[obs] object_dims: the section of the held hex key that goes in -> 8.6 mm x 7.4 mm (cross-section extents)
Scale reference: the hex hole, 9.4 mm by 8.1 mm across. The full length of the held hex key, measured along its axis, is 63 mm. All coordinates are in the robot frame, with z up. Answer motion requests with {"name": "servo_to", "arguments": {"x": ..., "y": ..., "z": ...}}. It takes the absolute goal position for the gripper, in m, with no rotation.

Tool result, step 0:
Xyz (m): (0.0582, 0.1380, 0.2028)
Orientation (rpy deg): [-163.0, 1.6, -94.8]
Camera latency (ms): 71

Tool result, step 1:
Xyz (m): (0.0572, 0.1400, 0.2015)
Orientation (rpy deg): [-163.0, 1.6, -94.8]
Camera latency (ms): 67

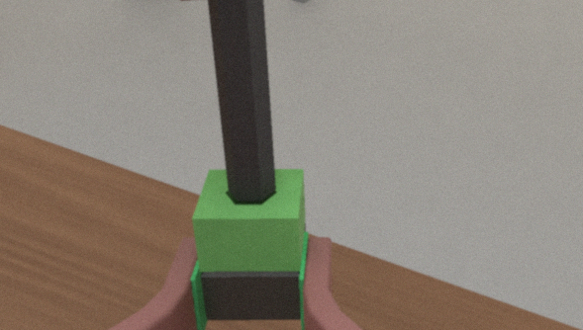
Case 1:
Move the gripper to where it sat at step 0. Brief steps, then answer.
Now at (0.0572, 0.1400, 0.2015)
Move by (0.0010, -0.0020, 0.0013)
x: 0.0572 + 0.0010 = 0.0582
y: 0.1400 - 0.0020 = 0.1380
z: 0.2015 + 0.0013 = 0.2028
Answer: {"name": "servo_to", "arguments": {"x": 0.0582, "y": 0.1380, "z": 0.2028}}
